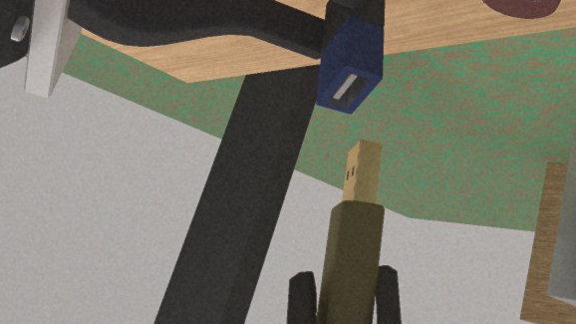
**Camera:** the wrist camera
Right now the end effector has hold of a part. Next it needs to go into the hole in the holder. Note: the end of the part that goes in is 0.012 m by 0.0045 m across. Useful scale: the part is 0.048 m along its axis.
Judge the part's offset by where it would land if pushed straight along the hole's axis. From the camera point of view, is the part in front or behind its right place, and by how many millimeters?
Behind, 2 mm
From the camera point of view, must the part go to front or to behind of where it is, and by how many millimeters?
To front, 2 mm
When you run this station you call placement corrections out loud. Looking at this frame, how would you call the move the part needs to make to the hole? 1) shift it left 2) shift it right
1
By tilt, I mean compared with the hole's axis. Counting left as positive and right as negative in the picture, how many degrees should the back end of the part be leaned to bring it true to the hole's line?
-4°
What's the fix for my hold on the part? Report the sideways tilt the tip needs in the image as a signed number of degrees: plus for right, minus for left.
-4°
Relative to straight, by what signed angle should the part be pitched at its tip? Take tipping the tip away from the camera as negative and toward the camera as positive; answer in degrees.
-16°
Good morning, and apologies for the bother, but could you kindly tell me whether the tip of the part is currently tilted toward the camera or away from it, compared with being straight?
Toward
